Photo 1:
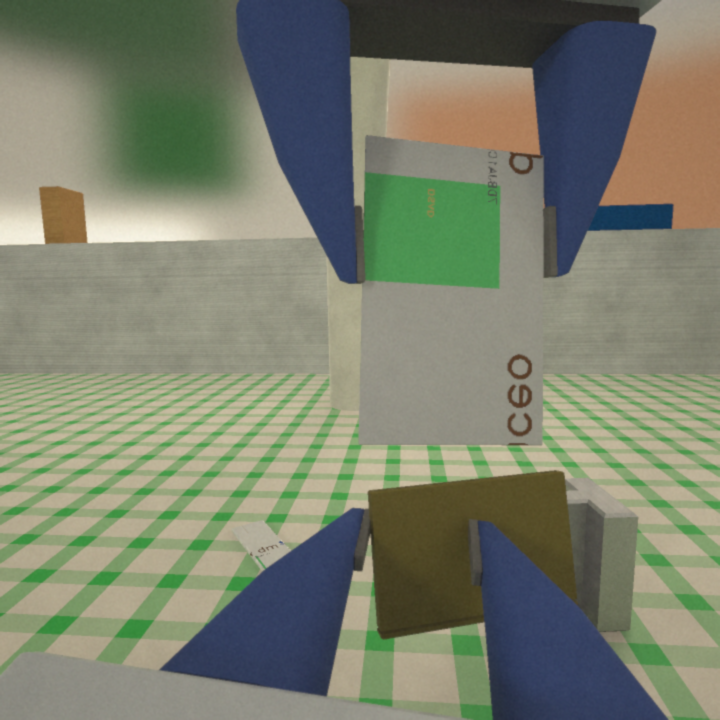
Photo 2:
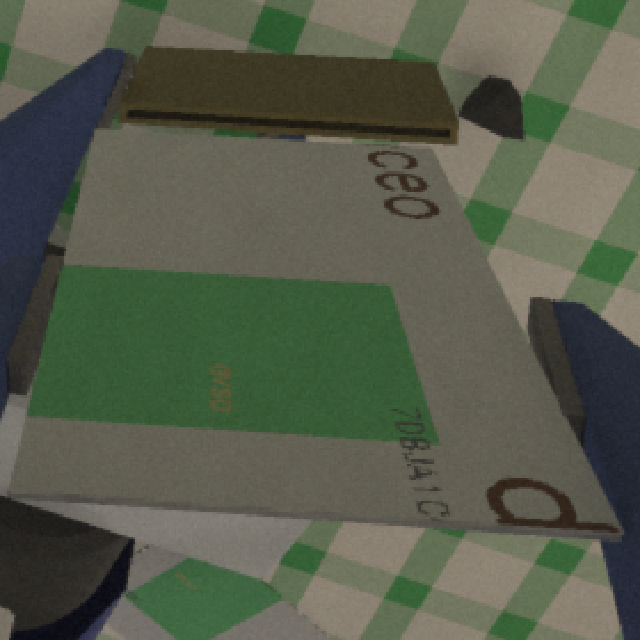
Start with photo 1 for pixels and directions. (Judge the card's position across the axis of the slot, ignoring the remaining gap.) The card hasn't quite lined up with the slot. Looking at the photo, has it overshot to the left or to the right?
It has overshot to the left.
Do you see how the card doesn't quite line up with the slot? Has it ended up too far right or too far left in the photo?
It's ended up too far left.
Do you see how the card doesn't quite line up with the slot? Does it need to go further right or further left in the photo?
It needs to go further right.
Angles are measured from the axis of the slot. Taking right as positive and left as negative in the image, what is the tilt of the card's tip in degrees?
-6°
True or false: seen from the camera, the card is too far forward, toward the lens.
True
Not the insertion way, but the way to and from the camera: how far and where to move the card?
1 mm farther from the camera
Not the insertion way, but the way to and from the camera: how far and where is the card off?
1 mm too close to the camera
